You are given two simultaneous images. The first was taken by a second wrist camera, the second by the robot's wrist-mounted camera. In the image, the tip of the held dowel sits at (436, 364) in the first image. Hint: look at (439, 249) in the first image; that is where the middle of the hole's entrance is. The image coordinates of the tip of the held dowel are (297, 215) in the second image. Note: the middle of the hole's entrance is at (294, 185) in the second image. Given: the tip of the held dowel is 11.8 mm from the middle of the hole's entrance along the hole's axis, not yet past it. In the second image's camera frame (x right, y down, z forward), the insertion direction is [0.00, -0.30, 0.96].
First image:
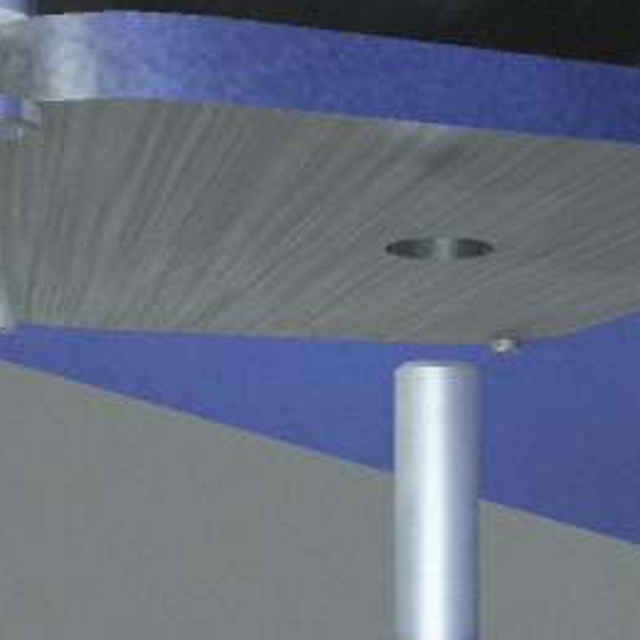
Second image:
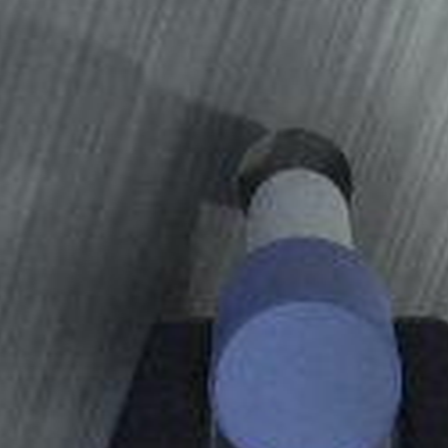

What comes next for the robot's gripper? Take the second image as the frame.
It's lined up and straight, so slide it straight in.
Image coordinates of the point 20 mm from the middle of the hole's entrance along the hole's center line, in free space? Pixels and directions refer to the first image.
(439, 442)
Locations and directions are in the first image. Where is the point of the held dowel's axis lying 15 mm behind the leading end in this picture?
(436, 507)
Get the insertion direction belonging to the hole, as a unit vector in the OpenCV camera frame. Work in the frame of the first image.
[0.00, -0.99, -0.10]
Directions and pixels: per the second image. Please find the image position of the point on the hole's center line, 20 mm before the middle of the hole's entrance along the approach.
(296, 240)
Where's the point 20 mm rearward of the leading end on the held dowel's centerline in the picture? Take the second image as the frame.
(300, 278)
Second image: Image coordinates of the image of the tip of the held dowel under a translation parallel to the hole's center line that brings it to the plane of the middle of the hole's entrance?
(296, 184)
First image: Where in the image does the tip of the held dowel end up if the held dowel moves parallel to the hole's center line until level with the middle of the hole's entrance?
(437, 249)
